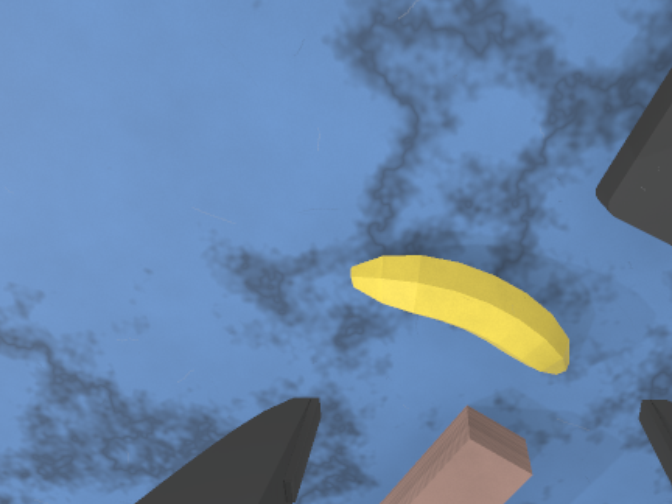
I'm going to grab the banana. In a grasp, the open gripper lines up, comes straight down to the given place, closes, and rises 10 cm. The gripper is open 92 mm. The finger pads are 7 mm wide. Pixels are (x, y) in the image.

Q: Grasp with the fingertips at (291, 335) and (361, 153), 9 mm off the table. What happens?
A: The fingers miss it, and close on air.
